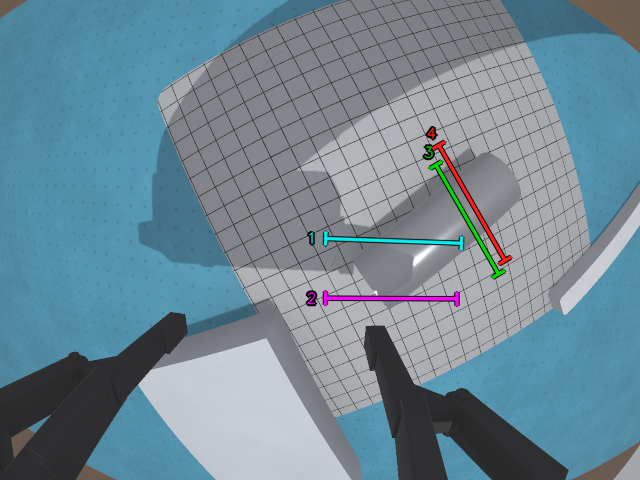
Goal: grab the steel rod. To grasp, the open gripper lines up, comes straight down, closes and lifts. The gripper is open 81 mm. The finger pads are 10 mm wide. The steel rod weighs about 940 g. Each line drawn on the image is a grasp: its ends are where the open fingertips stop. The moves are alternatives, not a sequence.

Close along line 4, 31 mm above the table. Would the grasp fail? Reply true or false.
true

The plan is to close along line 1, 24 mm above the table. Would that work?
No.
